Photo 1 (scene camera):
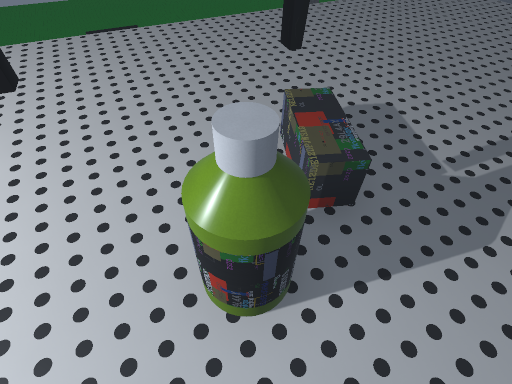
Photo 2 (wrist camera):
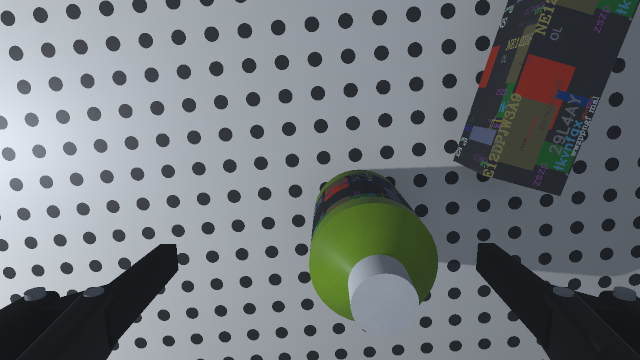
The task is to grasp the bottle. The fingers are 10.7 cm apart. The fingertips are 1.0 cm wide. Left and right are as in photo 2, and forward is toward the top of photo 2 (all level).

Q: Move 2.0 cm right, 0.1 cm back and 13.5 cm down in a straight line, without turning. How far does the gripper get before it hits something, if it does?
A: About 10.2 cm
